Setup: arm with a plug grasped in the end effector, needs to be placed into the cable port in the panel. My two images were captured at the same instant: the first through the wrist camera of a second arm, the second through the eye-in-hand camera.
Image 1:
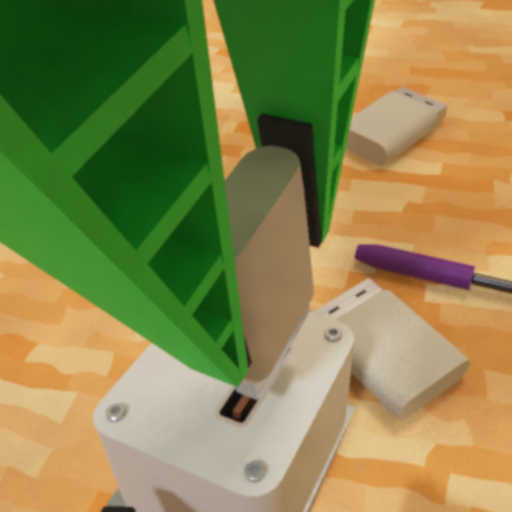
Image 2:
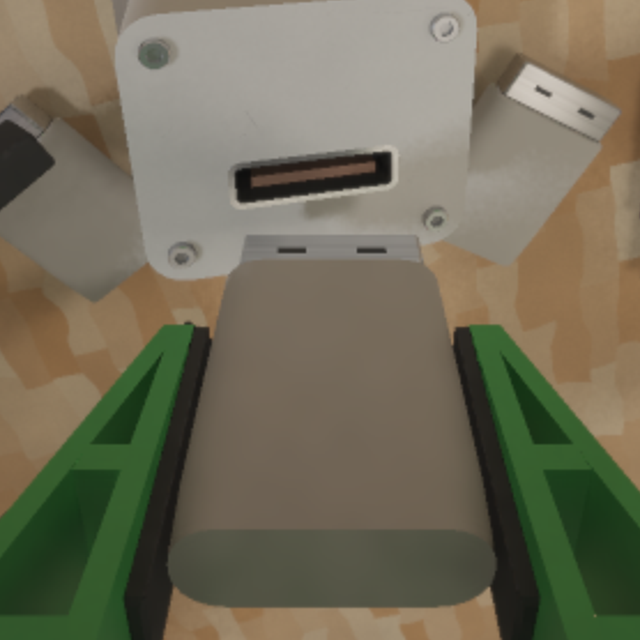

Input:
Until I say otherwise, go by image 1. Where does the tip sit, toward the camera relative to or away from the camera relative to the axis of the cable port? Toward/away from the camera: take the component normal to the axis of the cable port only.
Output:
toward

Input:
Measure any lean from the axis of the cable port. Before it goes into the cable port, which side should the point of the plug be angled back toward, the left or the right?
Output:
It should be angled back toward the left.

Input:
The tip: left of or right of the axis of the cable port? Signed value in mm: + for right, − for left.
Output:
+4

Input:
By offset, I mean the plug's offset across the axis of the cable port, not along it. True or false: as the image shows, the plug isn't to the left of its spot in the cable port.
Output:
True

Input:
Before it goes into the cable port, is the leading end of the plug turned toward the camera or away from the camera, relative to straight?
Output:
away

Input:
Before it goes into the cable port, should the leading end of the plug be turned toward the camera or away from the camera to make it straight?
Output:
toward
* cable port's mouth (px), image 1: x=256, y=378
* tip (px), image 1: x=274, y=348
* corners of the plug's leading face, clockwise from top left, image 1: x=287, y=301, x=311, y=309, x=260, y=401, x=235, y=391
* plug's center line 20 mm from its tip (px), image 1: x=262, y=290
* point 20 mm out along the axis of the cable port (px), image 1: x=252, y=316
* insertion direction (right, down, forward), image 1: [0.01, 0.73, 0.68]
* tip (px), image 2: x=331, y=250
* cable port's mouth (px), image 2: x=315, y=176
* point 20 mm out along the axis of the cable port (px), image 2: x=342, y=256
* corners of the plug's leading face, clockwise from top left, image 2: x=244, y=233, x=419, y=233, x=417, y=267, x=246, y=267
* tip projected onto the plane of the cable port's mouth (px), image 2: x=316, y=203
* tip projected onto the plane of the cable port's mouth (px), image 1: x=275, y=385
